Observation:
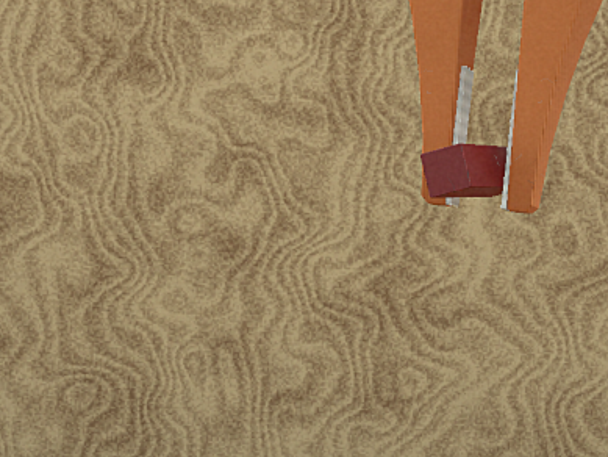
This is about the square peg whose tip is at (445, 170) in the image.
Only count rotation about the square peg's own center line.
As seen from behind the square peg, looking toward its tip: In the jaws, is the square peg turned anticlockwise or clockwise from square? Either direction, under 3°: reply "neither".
clockwise
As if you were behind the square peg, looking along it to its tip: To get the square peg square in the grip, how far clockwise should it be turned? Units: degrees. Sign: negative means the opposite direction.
-19
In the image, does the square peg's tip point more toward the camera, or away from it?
toward
